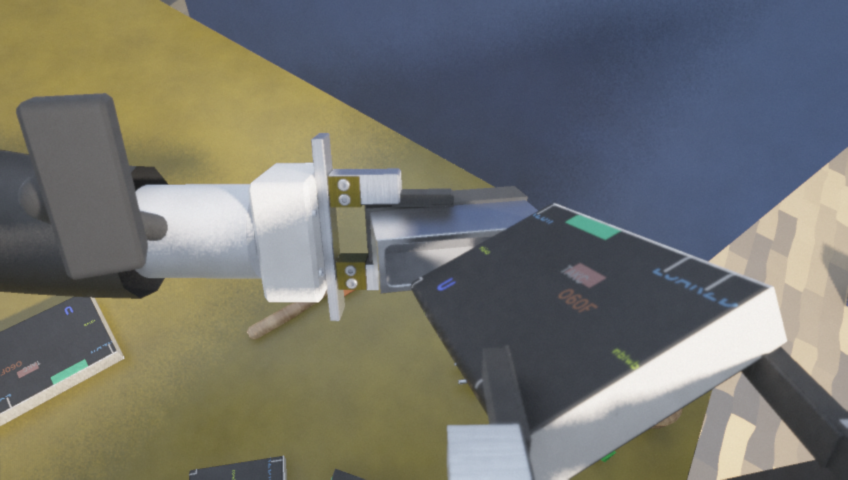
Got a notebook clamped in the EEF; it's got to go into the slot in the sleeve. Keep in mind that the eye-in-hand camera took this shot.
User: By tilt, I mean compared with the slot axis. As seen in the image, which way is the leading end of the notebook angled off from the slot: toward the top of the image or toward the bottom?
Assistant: bottom
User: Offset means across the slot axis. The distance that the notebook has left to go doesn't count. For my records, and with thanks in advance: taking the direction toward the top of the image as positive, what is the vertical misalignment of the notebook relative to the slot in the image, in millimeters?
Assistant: +3 mm
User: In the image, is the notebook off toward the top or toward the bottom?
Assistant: Top
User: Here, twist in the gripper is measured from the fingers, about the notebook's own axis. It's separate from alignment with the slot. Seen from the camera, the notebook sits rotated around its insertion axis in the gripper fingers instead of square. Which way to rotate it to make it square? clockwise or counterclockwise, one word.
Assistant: clockwise
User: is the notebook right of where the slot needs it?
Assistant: yes
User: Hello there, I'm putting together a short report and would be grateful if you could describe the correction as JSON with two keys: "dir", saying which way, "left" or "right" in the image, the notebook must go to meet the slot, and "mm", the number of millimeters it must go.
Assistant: {"dir": "left", "mm": 9}
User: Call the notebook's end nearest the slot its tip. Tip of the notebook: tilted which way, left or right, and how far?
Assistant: 3.9° to the left
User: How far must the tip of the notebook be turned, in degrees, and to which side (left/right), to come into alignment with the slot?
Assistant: 3.9 degrees, right
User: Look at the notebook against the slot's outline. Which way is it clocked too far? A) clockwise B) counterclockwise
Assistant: B
